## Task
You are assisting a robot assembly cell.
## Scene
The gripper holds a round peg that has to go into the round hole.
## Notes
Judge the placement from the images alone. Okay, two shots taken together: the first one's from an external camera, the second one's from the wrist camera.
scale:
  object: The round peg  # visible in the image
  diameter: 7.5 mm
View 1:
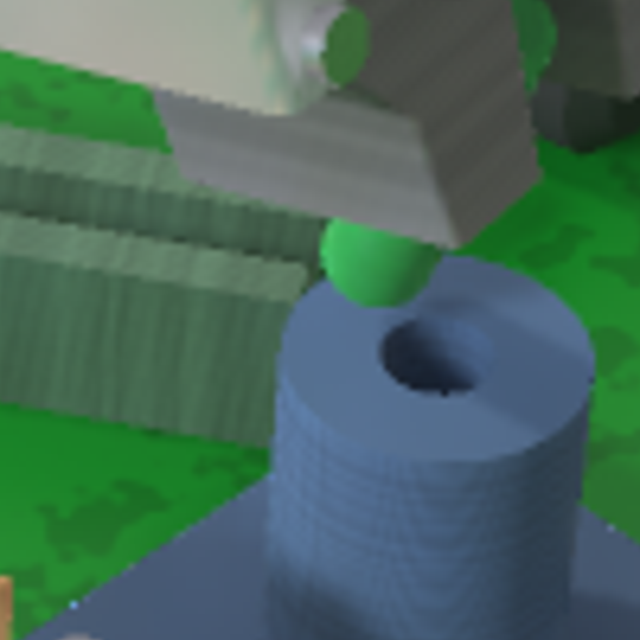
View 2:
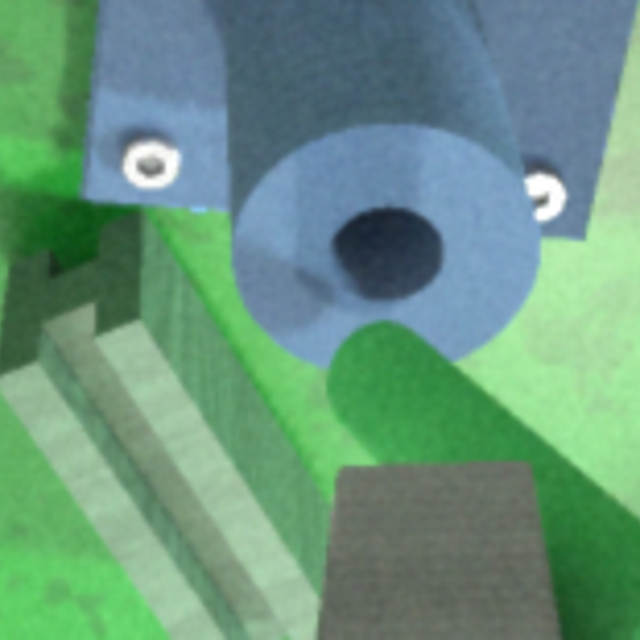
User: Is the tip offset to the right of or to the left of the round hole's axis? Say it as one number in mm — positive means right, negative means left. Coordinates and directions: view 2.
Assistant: -2
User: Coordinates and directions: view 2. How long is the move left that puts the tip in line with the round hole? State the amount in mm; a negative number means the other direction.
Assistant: -2
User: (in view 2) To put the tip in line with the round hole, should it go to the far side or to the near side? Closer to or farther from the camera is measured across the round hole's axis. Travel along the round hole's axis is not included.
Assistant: near side
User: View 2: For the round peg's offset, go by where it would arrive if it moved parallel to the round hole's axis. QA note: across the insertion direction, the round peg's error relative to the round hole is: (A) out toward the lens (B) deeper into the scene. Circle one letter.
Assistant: B
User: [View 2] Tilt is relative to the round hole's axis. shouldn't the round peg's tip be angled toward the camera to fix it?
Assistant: yes
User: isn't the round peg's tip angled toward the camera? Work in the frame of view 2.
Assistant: no
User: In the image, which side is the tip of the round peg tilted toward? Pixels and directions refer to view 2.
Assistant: Left
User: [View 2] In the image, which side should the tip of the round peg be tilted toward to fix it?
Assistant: Right
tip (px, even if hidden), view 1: (374, 260)
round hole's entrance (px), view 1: (438, 355)
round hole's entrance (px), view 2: (386, 254)
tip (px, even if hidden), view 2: (374, 374)
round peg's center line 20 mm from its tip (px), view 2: (515, 507)
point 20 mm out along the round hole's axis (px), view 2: (426, 504)
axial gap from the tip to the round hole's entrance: 4 mm
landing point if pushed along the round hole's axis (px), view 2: (368, 330)
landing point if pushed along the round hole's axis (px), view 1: (370, 306)
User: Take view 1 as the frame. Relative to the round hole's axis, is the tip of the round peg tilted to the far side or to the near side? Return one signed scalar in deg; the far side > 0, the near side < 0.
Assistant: +27
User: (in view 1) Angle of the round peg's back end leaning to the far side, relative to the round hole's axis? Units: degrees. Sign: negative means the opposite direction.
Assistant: -27
